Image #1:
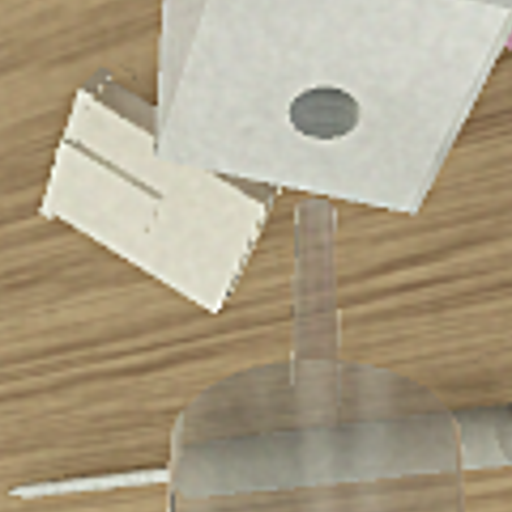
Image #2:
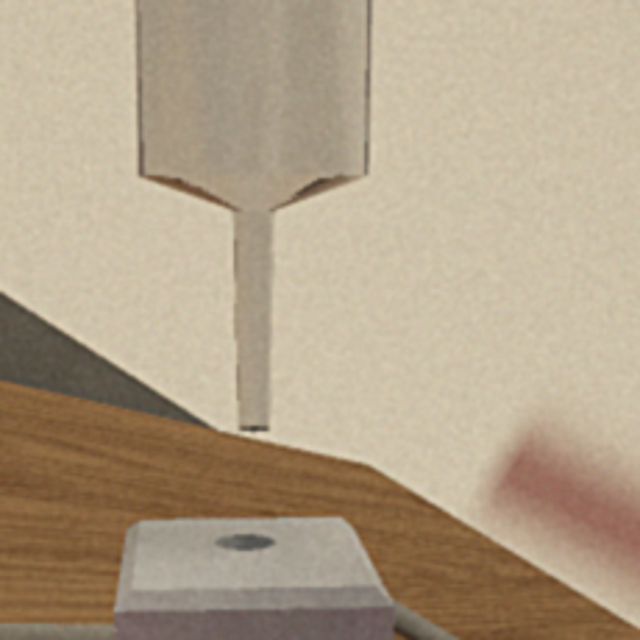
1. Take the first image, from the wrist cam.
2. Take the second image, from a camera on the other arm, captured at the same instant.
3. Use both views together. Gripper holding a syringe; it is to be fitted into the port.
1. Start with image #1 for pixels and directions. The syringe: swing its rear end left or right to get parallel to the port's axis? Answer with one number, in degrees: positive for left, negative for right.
0
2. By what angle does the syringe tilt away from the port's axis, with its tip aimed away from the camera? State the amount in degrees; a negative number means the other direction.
0
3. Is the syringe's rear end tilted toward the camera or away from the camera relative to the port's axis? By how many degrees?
0°
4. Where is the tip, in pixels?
[314, 211]
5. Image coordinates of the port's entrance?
[324, 113]
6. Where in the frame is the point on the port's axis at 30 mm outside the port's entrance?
[326, 405]
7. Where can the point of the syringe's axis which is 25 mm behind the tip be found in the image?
[316, 470]
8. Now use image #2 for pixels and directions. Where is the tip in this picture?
[254, 429]
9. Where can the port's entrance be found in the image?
[244, 542]
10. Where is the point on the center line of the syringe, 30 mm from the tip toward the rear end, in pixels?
[253, 95]
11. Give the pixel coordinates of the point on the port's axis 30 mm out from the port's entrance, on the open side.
[244, 223]
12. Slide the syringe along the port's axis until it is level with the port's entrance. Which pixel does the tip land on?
[253, 542]
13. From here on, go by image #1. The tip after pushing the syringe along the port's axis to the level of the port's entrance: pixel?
[314, 111]
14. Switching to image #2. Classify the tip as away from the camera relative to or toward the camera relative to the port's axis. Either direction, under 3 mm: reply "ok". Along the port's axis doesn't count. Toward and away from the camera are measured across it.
ok
